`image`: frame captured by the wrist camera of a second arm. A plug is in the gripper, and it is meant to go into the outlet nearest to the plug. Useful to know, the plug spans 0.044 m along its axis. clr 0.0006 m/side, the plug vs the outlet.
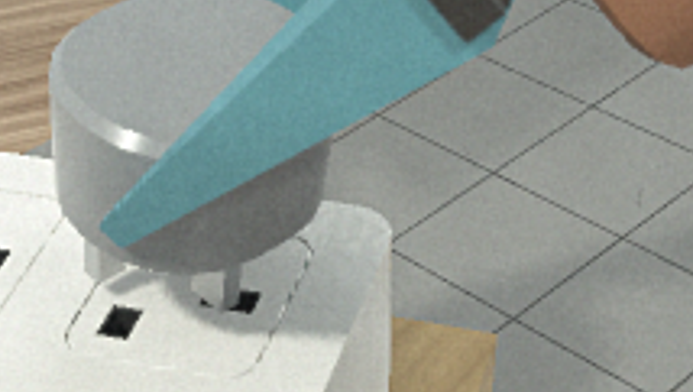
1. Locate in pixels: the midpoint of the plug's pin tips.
(186, 275)
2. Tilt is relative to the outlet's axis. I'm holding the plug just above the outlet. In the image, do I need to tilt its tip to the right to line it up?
Yes
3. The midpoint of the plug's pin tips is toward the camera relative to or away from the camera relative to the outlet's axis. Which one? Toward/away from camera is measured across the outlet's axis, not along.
Away
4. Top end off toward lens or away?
toward
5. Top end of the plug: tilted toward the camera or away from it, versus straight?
Toward
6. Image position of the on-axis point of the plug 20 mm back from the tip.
(191, 185)
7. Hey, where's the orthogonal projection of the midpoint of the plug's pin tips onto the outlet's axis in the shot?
(190, 282)
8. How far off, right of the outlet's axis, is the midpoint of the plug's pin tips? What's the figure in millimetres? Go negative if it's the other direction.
-0.5
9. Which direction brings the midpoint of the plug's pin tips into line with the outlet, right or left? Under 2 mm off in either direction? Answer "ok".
ok
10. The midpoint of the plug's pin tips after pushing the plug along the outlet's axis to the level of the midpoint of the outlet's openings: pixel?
(187, 285)
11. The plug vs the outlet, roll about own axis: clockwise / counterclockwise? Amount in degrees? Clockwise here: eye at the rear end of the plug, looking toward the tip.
Clockwise, 28 deg
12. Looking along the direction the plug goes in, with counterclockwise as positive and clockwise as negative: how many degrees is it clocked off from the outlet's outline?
-28°
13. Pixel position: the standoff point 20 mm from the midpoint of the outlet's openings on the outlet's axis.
(179, 197)
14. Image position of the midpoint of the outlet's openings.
(191, 292)
